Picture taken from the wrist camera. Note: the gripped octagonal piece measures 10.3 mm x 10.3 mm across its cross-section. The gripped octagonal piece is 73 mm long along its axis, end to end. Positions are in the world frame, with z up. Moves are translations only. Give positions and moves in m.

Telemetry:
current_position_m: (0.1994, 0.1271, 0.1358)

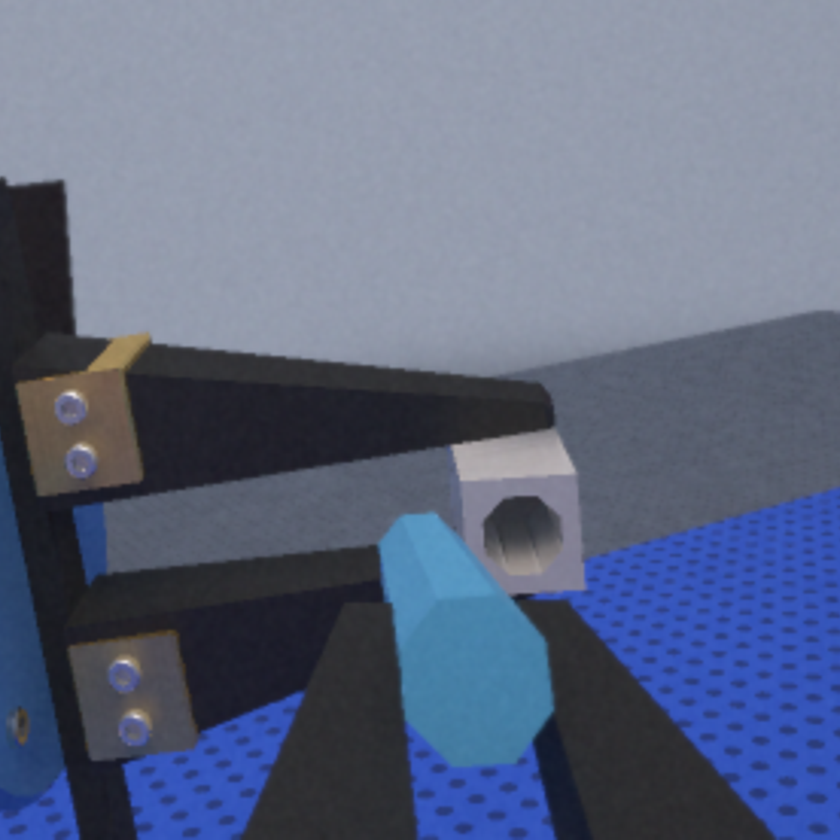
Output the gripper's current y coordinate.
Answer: 0.1271 m
